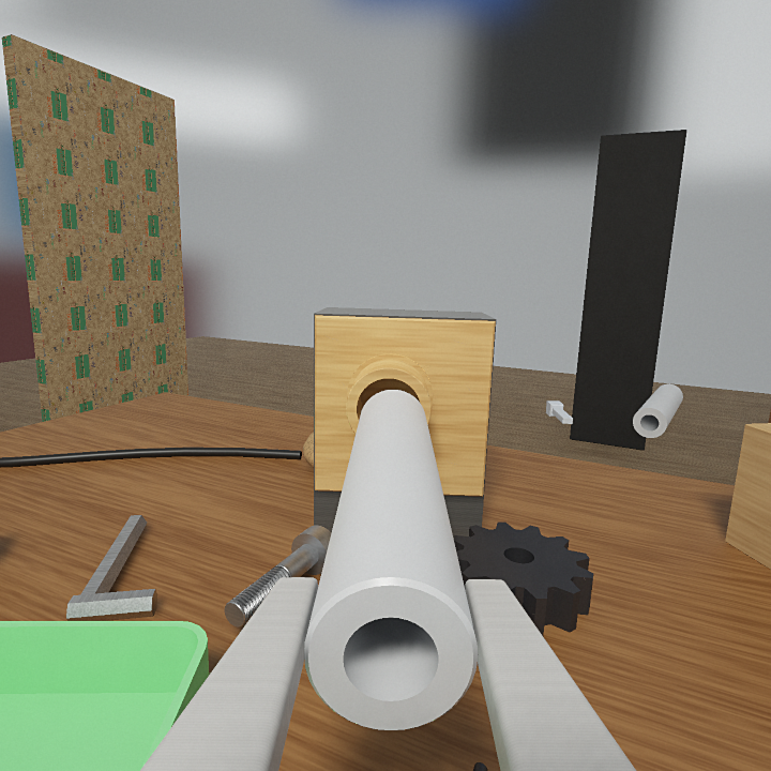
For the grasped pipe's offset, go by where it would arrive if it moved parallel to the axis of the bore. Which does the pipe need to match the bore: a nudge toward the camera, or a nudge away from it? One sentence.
It needs a nudge toward the camera.
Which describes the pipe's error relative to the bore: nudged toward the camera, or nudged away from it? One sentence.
It's nudged away from the camera.
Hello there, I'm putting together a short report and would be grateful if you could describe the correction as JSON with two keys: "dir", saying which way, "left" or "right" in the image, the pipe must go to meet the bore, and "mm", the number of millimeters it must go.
{"dir": "left", "mm": 2.1}
